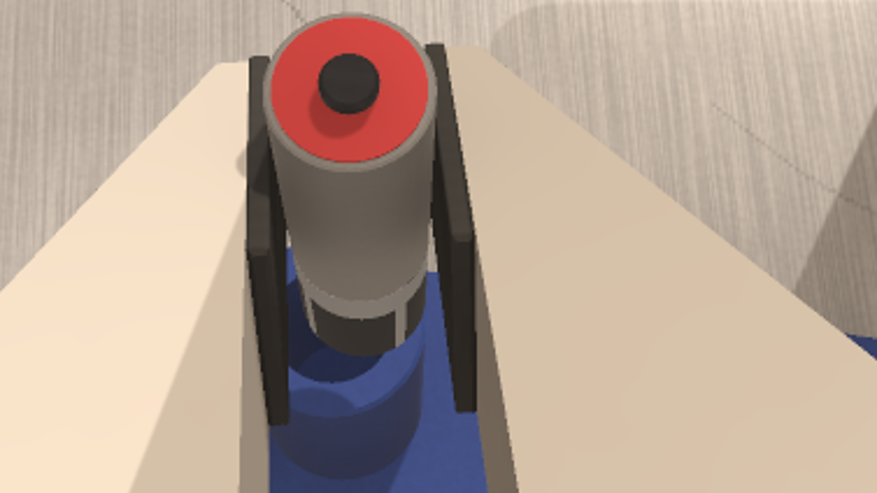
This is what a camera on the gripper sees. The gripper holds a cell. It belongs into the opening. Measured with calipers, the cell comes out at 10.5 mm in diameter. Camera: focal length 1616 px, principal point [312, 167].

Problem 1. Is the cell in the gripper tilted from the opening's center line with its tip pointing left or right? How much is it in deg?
Left, 0.1 degrees
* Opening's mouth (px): [331, 323]
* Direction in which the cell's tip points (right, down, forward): [0.05, 0.36, 0.93]
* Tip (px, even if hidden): [364, 297]
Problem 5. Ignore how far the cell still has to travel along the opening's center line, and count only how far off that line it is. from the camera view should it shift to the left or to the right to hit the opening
to the left
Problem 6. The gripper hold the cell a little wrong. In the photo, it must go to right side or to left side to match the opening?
Left side
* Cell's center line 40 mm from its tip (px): [351, 114]
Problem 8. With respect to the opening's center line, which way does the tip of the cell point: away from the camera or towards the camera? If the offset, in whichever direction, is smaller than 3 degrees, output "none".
none
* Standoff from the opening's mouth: 8 mm
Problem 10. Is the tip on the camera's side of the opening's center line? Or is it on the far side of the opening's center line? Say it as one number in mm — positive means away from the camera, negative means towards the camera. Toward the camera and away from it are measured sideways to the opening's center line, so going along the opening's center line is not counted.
0
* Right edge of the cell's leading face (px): [422, 291]
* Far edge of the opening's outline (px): [325, 266]
